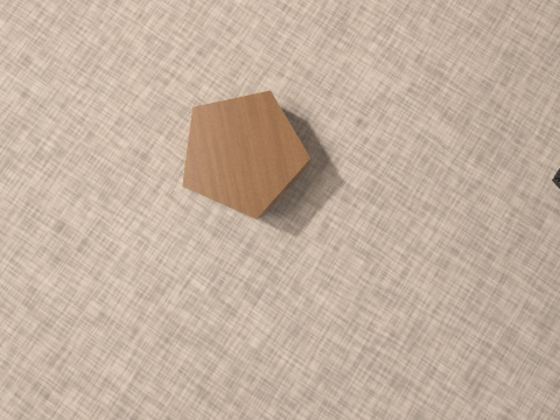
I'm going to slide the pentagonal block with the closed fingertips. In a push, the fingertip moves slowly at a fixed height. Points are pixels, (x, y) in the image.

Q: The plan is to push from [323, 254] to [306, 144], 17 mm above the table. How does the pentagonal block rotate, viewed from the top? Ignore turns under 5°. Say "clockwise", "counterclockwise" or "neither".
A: counterclockwise
